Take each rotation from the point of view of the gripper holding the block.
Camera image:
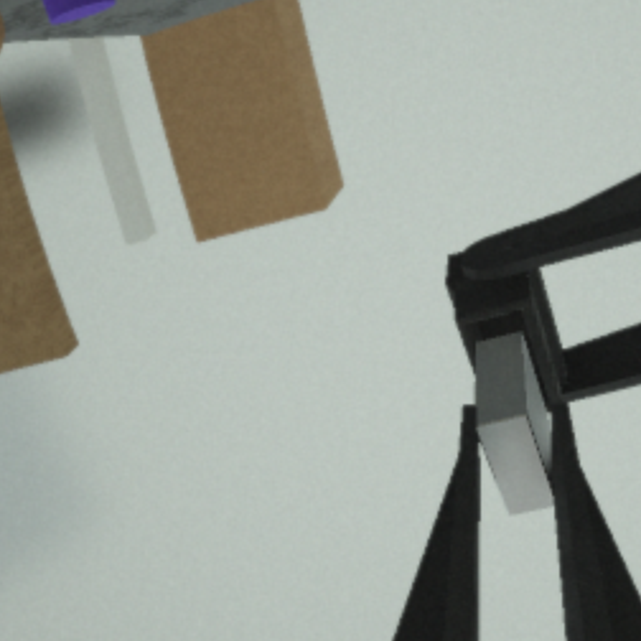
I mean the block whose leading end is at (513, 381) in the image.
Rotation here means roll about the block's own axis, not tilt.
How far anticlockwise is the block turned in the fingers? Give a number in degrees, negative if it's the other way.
14.8
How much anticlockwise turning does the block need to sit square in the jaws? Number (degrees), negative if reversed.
-14.8
